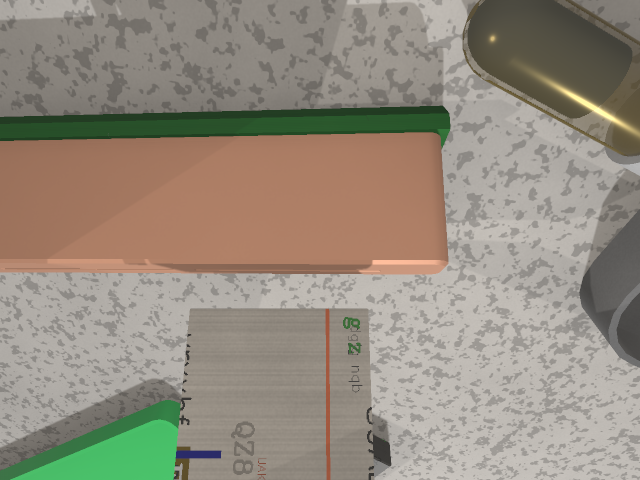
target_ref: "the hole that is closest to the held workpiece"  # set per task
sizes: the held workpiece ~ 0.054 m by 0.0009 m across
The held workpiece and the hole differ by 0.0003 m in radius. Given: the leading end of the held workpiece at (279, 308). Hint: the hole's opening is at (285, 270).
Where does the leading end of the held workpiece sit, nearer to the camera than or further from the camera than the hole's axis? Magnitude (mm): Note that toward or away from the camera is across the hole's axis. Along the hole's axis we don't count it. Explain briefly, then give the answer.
Tip at (279, 308), hole at (285, 270)
Gap along the axis ≈ 10.4 mm
Pushed straight in, it lands at (280, 275)
Its miss has a component of 4.9 px further from the camera
Scale that way ≈ 0.63 px/mm
Offset = 4.9 / 0.63 = 7.8 mm
=> further, 7.8 mm
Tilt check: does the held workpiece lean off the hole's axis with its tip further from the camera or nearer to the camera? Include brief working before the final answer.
Tip at (279, 308)
30 mm back along its center line: (276, 415)
If it were straight, that would be at (274, 414)
The difference has a component of 0.6 px nearer to the camera
At about 0.47 px/mm, that's 0.6 / 0.47 = 1.3 mm
Its back end leans asin(1.3 / 30) = 2° that way, so its tip points further from the camera
=> further
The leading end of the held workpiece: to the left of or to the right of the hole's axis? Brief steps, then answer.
Tip at (279, 308), hole at (285, 270)
Gap along the axis ≈ 10.4 mm
Pushed straight in, it lands at (280, 275)
Its miss has a component of 4.8 px to the left
Scale that way ≈ 3.32 px/mm
Offset = 4.8 / 3.32 = 1.4 mm
=> left
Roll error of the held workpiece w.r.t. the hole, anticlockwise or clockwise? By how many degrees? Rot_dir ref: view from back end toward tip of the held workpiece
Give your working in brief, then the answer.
Across its tip, its midline runs from (194, 308) to (363, 308)
Matched to the hole, that would run from (196, 309) to (363, 307)
So it's rolled about 4° clockwise
=> clockwise, 4°
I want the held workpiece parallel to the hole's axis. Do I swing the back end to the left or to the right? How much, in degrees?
left, 1°
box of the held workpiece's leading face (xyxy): [194, 308, 363, 308]
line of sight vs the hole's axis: 79°
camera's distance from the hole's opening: 12.4 cm
